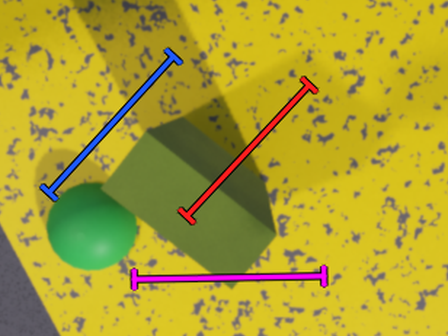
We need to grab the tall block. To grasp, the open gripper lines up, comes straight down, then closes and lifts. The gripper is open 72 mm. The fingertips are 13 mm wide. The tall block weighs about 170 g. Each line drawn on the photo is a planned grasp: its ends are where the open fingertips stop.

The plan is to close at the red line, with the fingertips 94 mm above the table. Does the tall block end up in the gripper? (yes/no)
no
